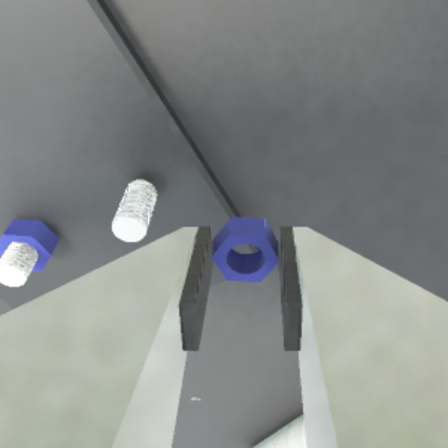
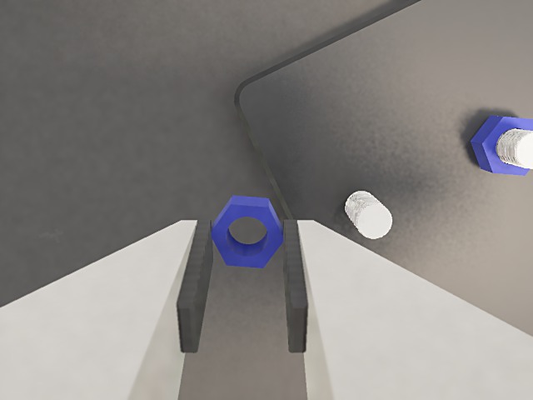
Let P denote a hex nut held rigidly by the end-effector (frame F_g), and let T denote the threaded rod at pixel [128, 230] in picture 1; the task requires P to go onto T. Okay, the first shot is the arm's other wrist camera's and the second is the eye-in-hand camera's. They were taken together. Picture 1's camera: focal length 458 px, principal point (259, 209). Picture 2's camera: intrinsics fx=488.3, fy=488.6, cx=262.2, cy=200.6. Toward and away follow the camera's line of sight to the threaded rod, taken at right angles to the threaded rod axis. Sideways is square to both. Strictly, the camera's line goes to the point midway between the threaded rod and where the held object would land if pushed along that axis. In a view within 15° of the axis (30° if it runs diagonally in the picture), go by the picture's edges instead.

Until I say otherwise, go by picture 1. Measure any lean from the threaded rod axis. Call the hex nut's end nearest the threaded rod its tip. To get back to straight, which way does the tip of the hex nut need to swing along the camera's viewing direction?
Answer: Toward the camera
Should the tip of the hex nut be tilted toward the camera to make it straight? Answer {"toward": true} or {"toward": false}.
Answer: {"toward": true}
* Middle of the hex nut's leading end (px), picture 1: (246, 239)
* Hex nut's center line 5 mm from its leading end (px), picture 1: (245, 259)
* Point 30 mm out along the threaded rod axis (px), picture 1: (72, 390)
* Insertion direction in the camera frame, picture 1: [0.00, -0.62, 0.79]
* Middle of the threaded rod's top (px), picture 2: (374, 221)
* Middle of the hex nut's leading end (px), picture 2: (248, 225)
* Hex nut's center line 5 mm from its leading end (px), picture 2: (247, 236)
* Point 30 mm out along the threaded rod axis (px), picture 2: (441, 296)
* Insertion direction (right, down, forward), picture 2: [0.00, -0.21, 0.98]
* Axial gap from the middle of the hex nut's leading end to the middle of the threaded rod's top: 2.4 mm
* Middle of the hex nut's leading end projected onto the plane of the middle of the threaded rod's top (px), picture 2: (248, 221)
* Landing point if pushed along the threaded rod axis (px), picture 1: (246, 230)
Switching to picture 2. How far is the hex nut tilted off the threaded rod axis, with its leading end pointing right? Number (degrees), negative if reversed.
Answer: 2
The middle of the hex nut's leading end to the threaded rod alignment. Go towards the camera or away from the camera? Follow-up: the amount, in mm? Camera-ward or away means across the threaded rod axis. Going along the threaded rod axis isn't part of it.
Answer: Away, 7.7 mm
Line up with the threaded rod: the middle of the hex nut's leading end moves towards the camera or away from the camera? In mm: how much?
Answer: Away, 7.7 mm
